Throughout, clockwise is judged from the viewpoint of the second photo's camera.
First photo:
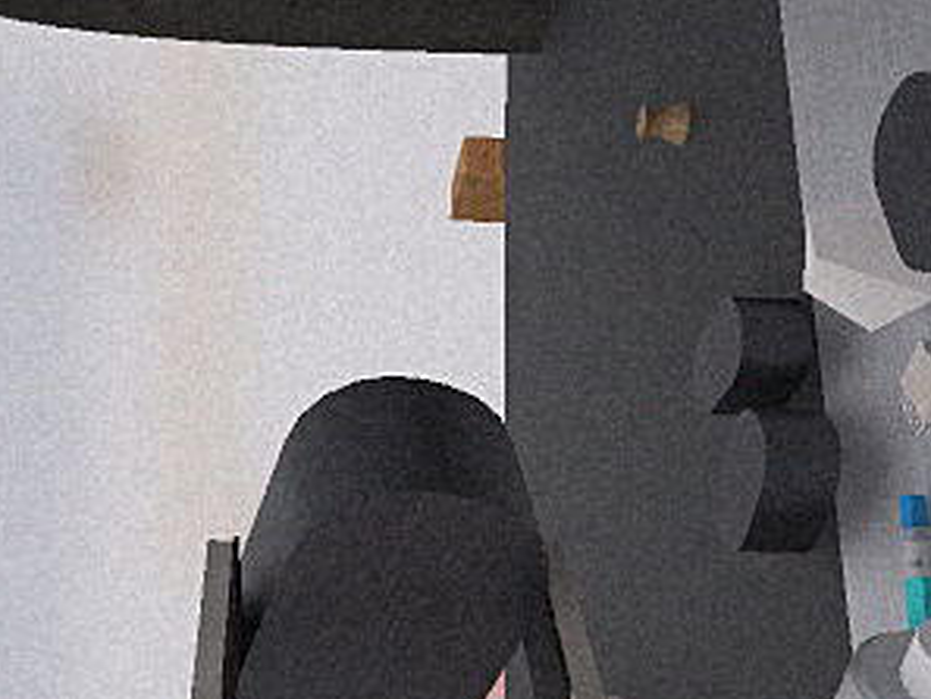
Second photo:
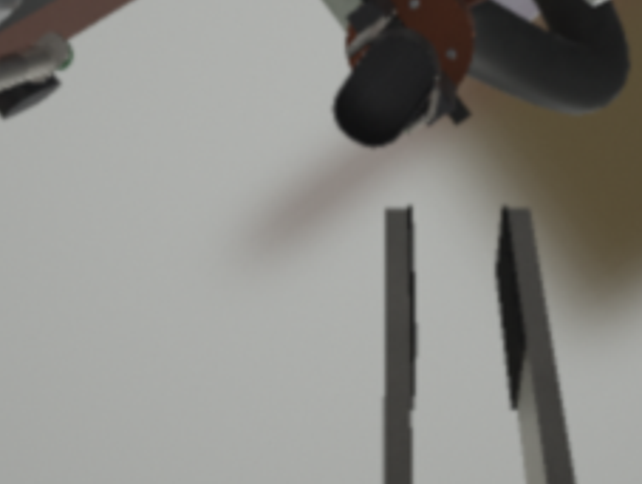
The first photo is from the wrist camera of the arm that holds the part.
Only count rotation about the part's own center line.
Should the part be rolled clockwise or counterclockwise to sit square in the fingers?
Clockwise
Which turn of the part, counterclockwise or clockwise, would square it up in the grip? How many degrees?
Clockwise, 17.3 degrees
